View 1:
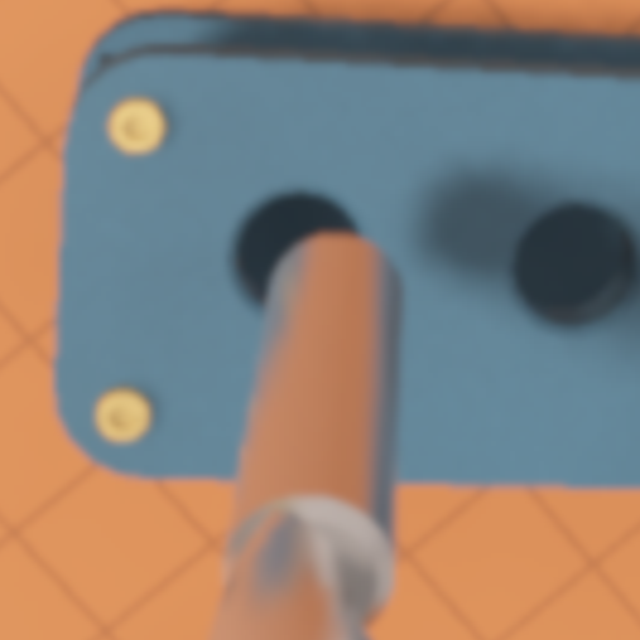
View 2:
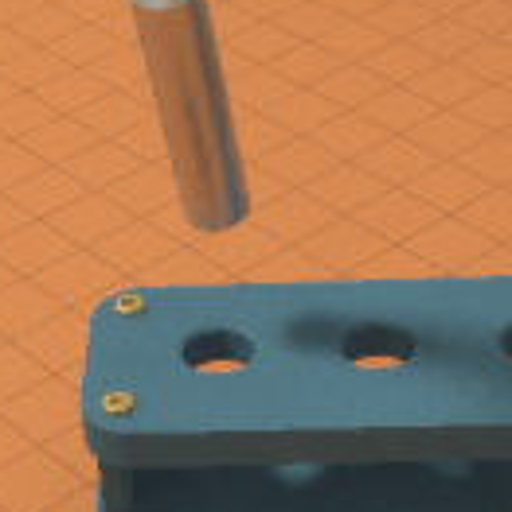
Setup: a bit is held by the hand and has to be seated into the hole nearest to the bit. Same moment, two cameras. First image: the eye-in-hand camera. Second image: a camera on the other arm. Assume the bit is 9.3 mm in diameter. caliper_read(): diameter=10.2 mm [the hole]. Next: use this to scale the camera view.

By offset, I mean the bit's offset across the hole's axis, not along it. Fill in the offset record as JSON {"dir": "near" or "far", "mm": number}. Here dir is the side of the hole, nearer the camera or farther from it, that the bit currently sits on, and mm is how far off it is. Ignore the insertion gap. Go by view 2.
{"dir": "far", "mm": 3}
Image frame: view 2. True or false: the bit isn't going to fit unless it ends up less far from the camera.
True
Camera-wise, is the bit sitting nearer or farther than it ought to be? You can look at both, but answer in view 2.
farther
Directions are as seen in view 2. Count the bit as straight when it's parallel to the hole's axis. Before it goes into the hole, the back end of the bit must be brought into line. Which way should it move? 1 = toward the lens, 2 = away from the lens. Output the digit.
2
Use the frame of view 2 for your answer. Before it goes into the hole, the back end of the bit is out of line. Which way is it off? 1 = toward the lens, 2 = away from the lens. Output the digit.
1
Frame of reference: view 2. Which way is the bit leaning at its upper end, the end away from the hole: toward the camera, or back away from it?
Toward the camera
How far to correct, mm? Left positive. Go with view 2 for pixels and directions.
1 mm
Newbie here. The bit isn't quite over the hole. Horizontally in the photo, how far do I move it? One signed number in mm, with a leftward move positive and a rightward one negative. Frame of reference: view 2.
+1 mm
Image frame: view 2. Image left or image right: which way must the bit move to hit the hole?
Image left
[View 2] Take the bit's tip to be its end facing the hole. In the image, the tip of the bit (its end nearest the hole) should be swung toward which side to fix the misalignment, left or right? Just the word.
left
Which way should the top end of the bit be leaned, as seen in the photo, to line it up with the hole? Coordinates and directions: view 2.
Right
